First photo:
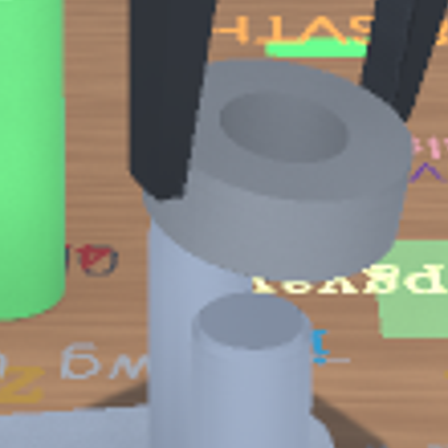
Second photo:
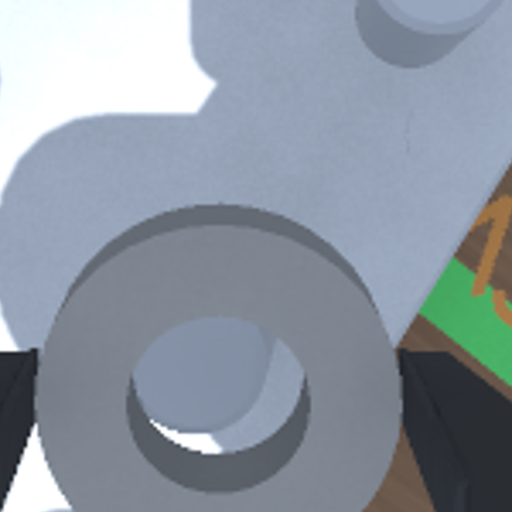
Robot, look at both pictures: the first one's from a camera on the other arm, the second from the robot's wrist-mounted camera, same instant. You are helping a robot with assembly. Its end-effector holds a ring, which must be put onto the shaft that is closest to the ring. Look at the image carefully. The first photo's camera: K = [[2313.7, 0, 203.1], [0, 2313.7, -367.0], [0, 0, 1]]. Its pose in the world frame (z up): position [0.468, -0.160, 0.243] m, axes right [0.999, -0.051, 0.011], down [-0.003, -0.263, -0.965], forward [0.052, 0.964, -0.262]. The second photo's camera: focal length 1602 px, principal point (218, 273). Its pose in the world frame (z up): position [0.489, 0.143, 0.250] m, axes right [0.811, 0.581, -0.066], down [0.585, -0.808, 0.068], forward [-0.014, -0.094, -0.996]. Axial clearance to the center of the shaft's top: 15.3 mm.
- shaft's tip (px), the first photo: (251, 320)
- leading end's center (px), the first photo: (269, 205)
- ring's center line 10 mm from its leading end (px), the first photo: (281, 141)
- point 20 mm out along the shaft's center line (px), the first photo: (254, 186)
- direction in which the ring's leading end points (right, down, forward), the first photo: [-0.15, 0.93, 0.32]
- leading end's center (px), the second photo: (218, 371)
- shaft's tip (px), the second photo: (193, 364)
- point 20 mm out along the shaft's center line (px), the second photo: (177, 389)
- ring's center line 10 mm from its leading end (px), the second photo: (218, 399)
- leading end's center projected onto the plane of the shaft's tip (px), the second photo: (227, 353)
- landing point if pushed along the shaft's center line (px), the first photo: (267, 307)
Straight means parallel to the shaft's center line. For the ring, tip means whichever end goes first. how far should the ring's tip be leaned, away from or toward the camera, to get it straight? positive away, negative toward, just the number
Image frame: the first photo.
-4°
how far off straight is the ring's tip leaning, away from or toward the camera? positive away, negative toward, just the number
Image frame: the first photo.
+4°
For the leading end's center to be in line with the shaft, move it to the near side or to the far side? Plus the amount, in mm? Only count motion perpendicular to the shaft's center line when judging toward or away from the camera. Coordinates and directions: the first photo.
near side, 3.4 mm
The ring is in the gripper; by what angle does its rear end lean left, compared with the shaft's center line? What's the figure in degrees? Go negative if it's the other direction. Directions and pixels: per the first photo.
-8
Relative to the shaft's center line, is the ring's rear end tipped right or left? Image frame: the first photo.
right
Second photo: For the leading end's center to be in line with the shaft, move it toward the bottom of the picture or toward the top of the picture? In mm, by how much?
down, 1.2 mm
